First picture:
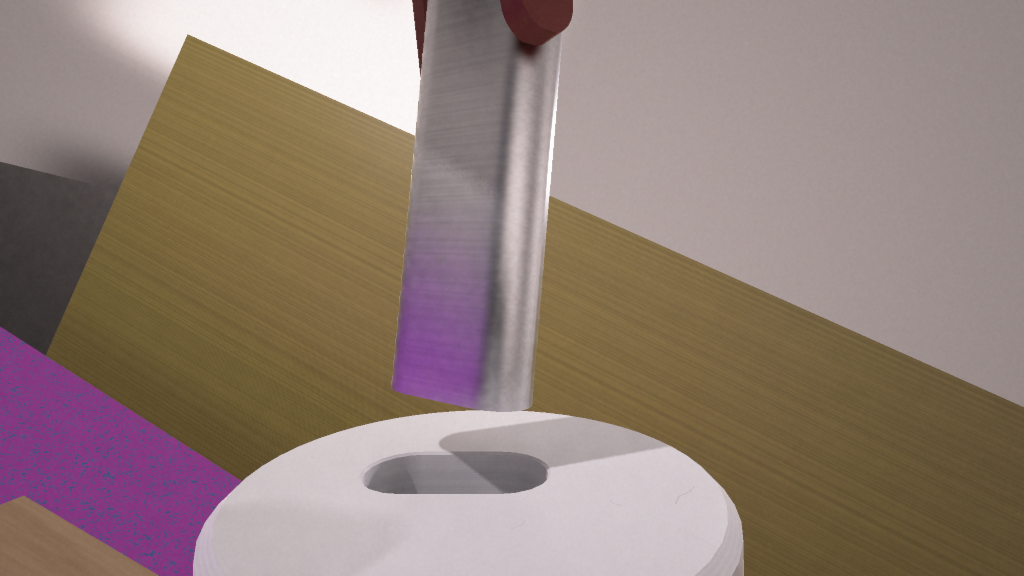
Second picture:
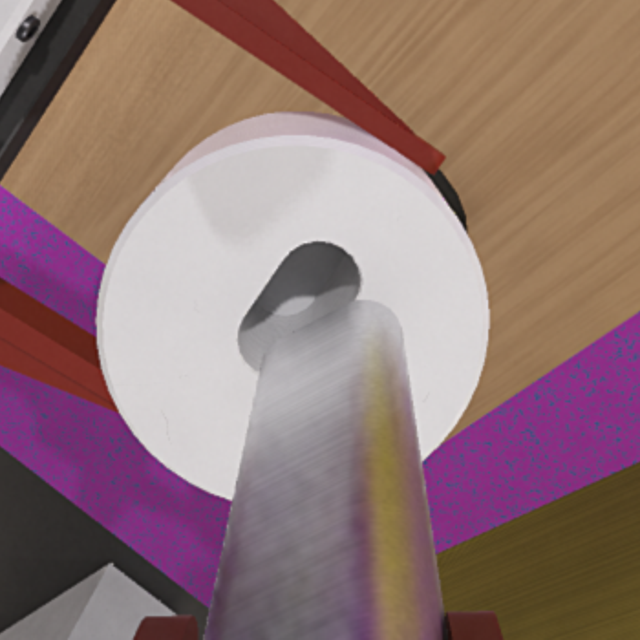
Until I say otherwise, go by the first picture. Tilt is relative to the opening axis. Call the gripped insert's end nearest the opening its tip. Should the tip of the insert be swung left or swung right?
It should be swung right.
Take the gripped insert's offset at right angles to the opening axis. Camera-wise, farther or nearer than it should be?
Farther
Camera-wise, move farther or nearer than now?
Nearer
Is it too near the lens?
No
